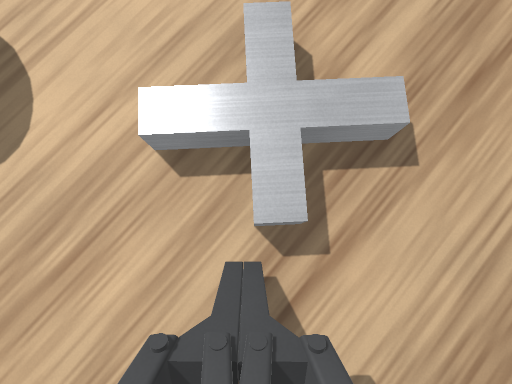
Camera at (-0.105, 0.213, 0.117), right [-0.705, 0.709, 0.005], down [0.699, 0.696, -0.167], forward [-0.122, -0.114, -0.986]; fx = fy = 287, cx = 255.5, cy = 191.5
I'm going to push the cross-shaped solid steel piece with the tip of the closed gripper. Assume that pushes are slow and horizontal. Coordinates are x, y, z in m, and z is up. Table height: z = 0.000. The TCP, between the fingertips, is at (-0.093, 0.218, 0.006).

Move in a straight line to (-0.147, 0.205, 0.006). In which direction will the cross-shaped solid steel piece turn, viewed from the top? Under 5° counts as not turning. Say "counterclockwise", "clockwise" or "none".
counterclockwise
